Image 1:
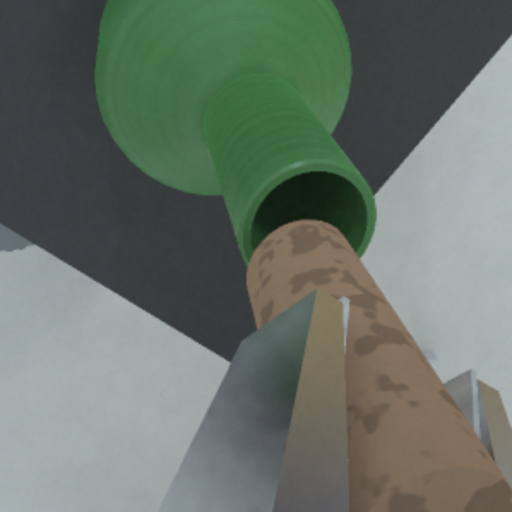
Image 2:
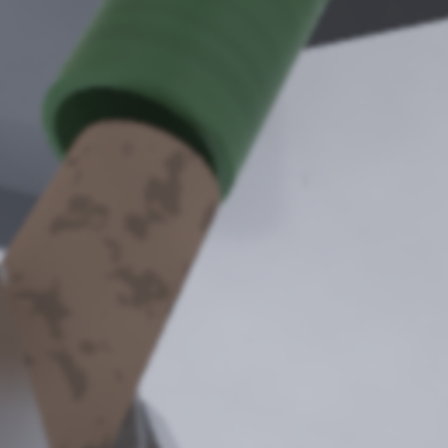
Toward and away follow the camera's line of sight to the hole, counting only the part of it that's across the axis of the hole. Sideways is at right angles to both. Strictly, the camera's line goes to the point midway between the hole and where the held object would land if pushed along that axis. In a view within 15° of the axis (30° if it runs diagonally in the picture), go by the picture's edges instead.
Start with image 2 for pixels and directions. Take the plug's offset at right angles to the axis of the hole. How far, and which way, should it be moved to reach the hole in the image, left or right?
1.8 mm left
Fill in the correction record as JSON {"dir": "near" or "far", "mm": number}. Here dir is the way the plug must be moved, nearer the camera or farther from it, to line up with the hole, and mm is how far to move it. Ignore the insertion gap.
{"dir": "far", "mm": 3.0}
